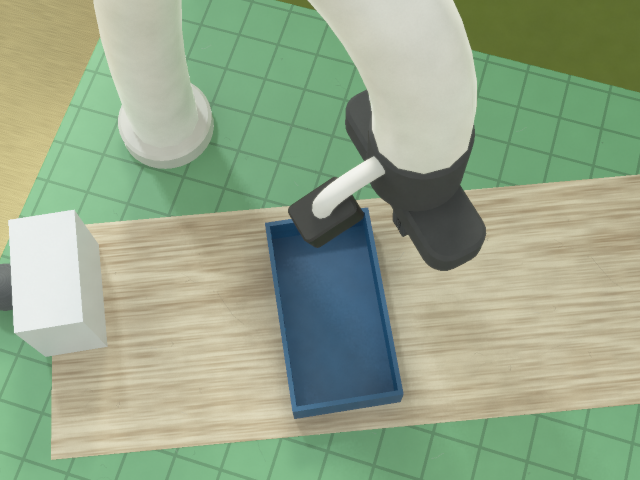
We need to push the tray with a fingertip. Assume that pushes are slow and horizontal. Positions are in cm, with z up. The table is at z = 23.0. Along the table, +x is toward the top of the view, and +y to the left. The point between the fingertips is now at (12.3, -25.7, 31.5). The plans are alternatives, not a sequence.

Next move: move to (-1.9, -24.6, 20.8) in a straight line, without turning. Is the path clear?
No

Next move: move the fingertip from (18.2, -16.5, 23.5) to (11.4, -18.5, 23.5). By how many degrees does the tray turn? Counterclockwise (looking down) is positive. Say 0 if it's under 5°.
0

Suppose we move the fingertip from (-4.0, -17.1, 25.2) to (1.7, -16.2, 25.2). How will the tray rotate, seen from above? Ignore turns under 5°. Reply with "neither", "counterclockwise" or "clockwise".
clockwise

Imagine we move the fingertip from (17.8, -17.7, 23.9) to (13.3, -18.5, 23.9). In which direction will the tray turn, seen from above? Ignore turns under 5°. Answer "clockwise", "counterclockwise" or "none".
none
